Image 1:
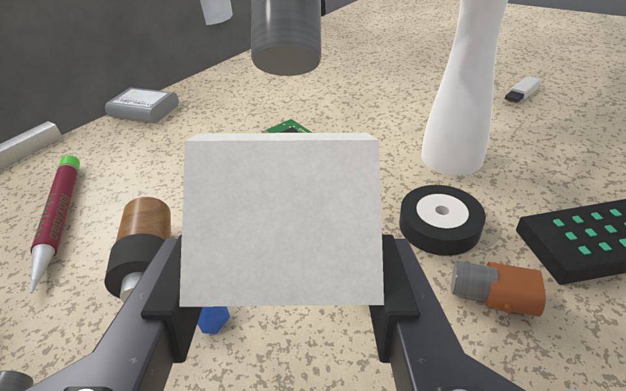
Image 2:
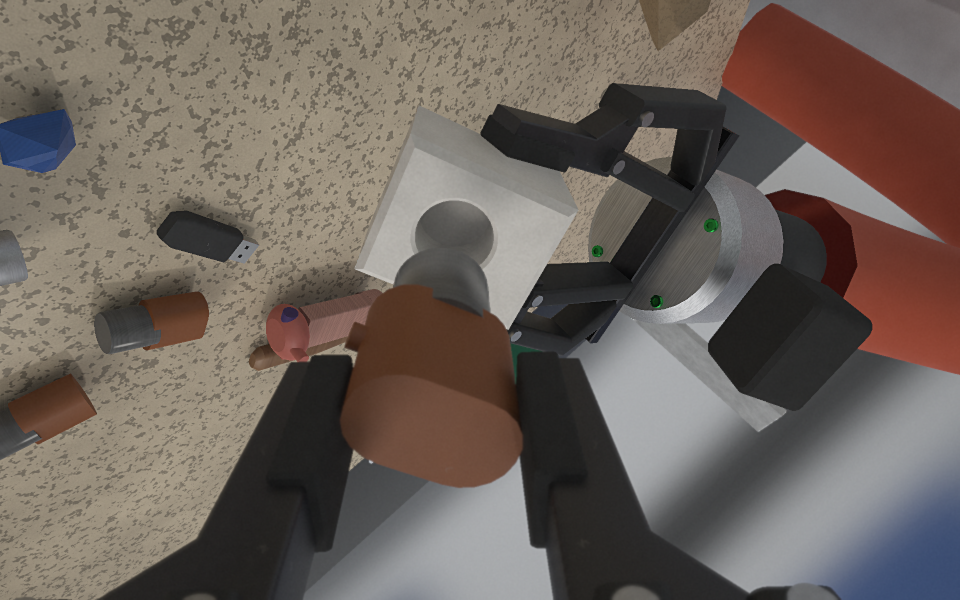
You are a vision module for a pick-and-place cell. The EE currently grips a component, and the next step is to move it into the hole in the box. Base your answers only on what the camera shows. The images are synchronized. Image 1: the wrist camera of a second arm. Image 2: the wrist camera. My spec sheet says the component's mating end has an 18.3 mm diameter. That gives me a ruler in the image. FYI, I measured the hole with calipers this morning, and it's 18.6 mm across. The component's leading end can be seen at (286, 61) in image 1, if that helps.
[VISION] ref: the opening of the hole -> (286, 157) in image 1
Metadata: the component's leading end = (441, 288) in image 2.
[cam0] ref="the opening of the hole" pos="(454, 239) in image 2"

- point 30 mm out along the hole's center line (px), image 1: (286, 41)
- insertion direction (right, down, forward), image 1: [0.01, 0.99, -0.12]
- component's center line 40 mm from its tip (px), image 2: (433, 429)
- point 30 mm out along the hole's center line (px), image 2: (453, 303)
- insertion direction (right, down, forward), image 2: [-0.02, -0.49, 0.87]
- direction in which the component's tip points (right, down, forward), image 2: [-0.01, -0.49, 0.87]
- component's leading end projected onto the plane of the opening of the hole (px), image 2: (444, 236)
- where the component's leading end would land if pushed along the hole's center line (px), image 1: (286, 159)
